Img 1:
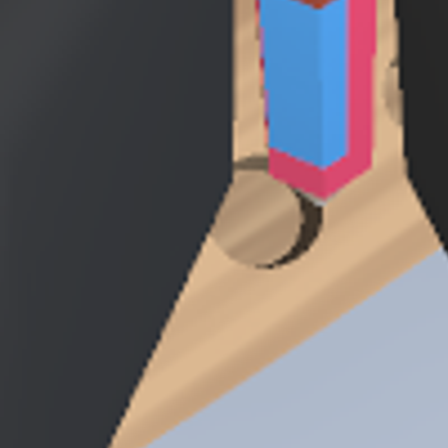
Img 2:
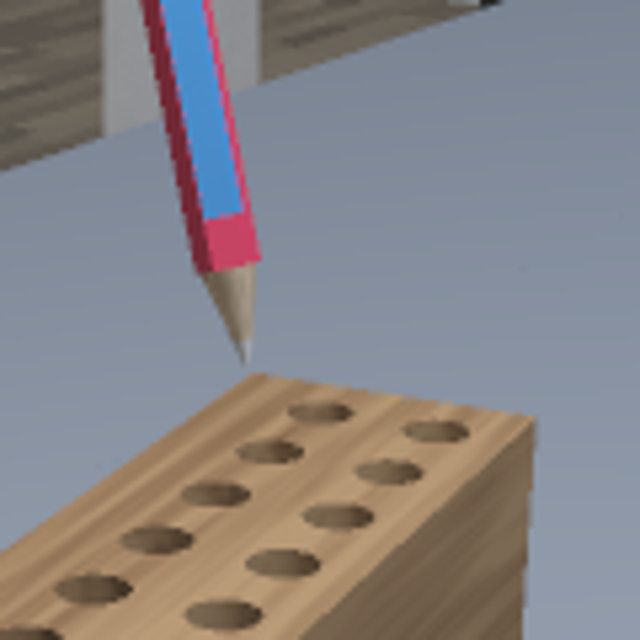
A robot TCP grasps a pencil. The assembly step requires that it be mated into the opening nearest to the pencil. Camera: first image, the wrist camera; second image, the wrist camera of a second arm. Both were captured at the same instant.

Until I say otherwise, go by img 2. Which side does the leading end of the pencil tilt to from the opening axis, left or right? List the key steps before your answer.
Leading end at [247, 364]
30 mm back along its center line: [197, 112]
If it were straight, that would be at [251, 114]
The difference has a component of 54.7 px left
At about 8.6 px/mm, that's 54.7 / 8.6 = 6.4 mm
Its rear end leans asin(6.4 / 30) = 12° that way, so its leading end points right
Answer: Right
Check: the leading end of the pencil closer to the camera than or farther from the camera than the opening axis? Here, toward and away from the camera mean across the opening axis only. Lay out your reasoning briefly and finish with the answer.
Leading end at [247, 364], opening at [223, 615]
Gap along the axis ≈ 32.2 mm
Pushed straight in, it lands at [243, 610]
Its miss has a component of 5.1 px farther from the camera
Scale that way ≈ 3.23 px/mm
Offset = 5.1 / 3.23 = 1.6 mm
Answer: Farther
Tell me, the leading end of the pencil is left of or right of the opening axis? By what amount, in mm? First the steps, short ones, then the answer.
Leading end at [247, 364], opening at [223, 615]
Gap along the axis ≈ 32.2 mm
Pushed straight in, it lands at [243, 610]
Its miss has a component of 19.7 px right
Scale that way ≈ 7.98 px/mm
Offset = 19.7 / 7.98 = 2.5 mm
Answer: Right, 2.5 mm
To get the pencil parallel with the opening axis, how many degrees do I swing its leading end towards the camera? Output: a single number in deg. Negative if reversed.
-14
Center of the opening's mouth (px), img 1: [264, 211]
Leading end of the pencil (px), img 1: [320, 201]
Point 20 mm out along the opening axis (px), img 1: [273, 206]
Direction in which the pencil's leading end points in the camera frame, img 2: [0.21, 0.95, 0.23]
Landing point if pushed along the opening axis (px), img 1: [299, 210]
